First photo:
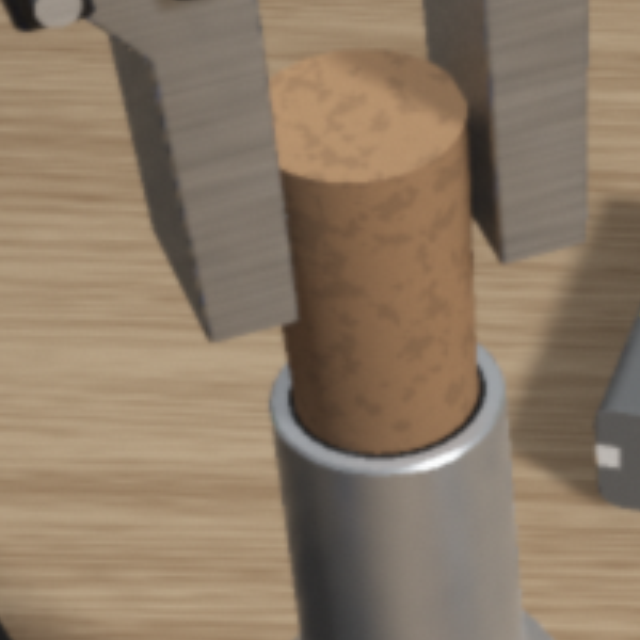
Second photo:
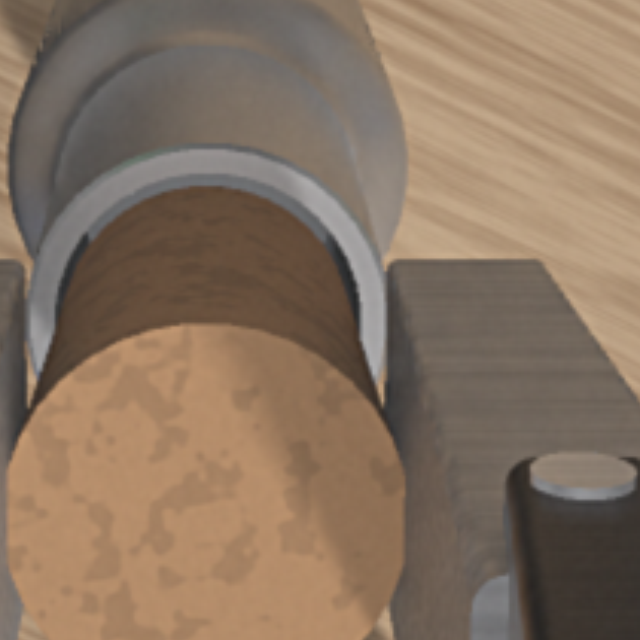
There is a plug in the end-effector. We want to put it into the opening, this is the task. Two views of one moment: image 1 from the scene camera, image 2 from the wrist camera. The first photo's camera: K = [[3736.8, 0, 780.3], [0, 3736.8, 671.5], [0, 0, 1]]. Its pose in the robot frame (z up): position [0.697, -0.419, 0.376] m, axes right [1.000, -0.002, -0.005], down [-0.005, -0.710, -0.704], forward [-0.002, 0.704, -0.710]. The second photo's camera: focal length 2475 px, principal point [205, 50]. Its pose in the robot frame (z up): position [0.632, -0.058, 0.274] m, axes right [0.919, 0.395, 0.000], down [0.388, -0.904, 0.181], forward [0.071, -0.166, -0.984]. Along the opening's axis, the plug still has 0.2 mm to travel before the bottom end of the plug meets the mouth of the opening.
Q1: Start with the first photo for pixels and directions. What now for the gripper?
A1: It's lined up and straight, so slide it straight in.
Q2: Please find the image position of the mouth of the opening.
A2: [387, 392]
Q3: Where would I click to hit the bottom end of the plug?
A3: [386, 392]
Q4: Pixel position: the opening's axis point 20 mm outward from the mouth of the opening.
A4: [372, 251]
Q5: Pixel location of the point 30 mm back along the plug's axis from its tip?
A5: [363, 176]
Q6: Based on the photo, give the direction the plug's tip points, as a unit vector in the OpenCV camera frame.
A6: [0.01, 0.70, 0.71]
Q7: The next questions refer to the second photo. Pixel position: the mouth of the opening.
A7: [208, 322]
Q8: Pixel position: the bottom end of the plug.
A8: [206, 324]
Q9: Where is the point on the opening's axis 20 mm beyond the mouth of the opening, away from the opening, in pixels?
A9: [208, 413]
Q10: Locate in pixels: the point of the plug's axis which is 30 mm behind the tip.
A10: [205, 470]
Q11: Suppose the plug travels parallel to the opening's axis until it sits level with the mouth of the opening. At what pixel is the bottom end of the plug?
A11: [206, 323]
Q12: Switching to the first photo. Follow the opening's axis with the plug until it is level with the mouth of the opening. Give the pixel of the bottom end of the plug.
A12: [386, 393]
